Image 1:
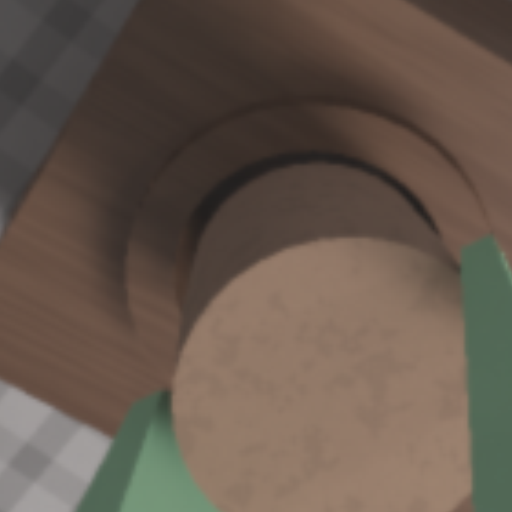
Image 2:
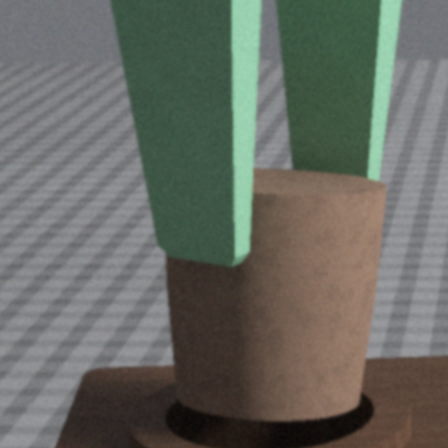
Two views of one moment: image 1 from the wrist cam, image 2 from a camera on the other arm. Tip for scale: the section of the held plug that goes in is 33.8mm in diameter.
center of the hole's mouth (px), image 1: x=311, y=279
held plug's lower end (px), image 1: x=314, y=279
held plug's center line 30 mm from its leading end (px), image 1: x=339, y=377
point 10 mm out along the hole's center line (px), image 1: x=308, y=314
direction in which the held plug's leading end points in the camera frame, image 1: [-0.16, -0.26, 0.95]
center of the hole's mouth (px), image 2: x=270, y=412
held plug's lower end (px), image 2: x=268, y=397
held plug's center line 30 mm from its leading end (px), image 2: x=273, y=215
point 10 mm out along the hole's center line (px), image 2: x=267, y=354
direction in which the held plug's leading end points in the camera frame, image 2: [-0.05, 0.97, 0.25]
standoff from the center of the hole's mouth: 0.0022 m
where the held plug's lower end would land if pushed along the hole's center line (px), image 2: x=268, y=409
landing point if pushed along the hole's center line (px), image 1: x=314, y=271
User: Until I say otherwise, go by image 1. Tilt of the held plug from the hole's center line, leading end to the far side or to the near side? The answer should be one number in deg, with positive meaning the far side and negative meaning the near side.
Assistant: 4
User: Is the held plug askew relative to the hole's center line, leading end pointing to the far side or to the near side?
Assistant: far side
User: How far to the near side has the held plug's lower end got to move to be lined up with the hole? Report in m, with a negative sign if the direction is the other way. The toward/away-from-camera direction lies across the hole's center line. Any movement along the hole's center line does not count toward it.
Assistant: -0.0012
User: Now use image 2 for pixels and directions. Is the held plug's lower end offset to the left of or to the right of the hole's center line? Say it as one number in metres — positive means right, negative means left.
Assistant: -0.0002
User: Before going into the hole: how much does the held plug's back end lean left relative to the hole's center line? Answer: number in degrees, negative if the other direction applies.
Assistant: -5
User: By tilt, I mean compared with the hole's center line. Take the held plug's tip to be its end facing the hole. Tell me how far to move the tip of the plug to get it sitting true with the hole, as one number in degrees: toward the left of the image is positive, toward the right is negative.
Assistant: -5°
